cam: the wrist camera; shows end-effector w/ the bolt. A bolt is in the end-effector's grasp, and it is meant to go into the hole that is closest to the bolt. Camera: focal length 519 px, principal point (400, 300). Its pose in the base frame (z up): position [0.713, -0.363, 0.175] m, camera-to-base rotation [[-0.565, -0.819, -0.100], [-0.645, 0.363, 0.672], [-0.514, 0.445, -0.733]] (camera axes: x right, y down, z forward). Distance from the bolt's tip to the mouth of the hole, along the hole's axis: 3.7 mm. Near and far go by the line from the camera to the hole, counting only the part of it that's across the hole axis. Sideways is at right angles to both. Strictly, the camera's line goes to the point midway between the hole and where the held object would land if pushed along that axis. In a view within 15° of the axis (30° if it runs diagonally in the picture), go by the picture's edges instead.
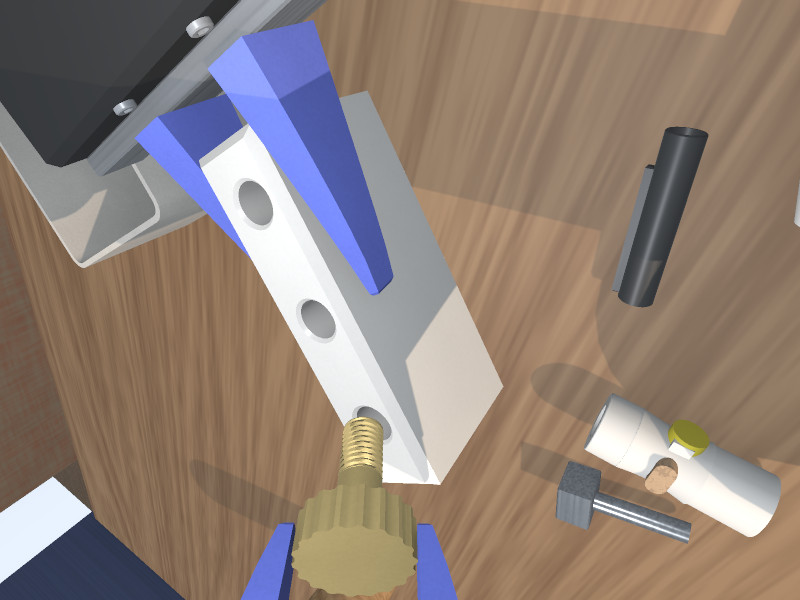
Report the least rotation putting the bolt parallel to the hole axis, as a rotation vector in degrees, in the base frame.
[-22, 22, 0]
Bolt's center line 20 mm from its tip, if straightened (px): (311, 488)
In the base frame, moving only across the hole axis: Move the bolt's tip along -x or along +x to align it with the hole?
-x
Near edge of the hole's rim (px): (380, 416)
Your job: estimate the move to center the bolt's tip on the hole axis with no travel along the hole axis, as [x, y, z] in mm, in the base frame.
[-1.3, 1.3, 0.0]
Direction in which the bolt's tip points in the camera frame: [-0.01, -0.55, 0.84]
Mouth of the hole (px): (371, 425)
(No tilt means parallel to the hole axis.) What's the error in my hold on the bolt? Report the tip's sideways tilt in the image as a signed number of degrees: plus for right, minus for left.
-28°
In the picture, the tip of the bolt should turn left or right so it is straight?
right
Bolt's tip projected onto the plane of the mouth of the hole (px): (372, 420)
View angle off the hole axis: 54 degrees
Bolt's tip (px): (363, 429)
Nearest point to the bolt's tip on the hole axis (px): (363, 435)
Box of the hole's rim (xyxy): [355, 408, 389, 442]
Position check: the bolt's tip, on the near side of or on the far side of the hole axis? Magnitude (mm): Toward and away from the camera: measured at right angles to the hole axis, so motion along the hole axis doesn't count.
Near side, 2 mm
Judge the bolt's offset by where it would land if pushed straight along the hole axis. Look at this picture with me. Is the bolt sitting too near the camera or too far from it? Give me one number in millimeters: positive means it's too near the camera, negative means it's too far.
+2 mm
